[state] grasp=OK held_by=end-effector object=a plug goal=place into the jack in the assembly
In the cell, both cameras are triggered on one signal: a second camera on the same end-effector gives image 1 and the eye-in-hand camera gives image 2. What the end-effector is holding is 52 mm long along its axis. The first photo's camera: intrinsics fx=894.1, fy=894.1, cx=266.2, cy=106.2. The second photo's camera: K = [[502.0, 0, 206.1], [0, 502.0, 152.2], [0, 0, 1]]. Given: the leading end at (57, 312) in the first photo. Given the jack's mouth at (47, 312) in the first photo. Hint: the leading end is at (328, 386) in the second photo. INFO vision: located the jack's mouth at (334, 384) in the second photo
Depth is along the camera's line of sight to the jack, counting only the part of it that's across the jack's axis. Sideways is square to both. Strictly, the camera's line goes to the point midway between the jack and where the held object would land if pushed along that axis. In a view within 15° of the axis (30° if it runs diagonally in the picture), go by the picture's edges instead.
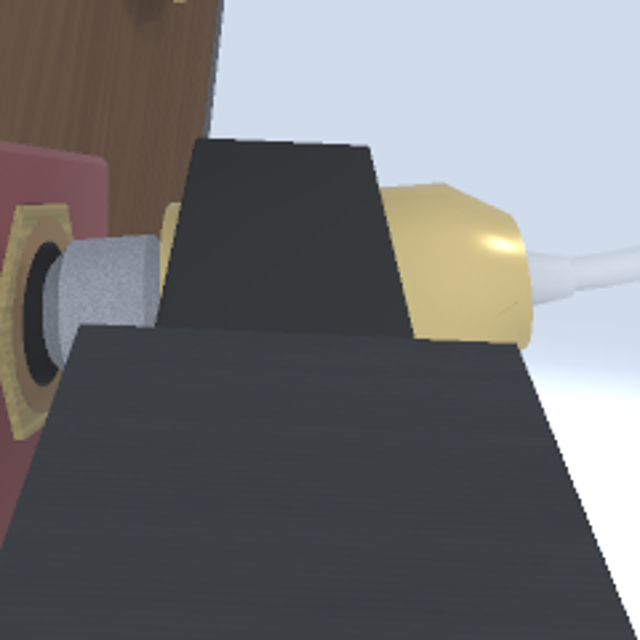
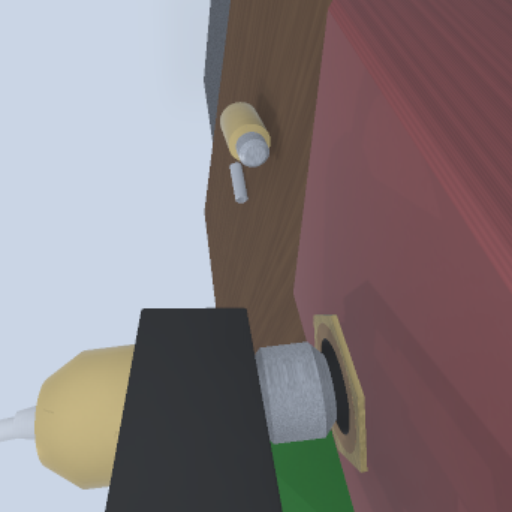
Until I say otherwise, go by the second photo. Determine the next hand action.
Swing the plug's back end 4 deg nearer to the camera, pivoting on its leading end. Then slide it straight in.
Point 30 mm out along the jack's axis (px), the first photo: (306, 309)
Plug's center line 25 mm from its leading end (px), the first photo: (273, 297)
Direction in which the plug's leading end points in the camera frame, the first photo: [-1.00, 0.08, 0.04]
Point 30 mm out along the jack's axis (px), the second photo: (174, 408)
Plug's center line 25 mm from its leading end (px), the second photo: (195, 402)
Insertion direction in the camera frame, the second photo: [0.99, -0.12, 0.05]
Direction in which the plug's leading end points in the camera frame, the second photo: [0.99, -0.13, -0.01]
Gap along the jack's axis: 1 mm
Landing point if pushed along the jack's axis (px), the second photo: (334, 385)
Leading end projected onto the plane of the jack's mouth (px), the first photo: (47, 312)
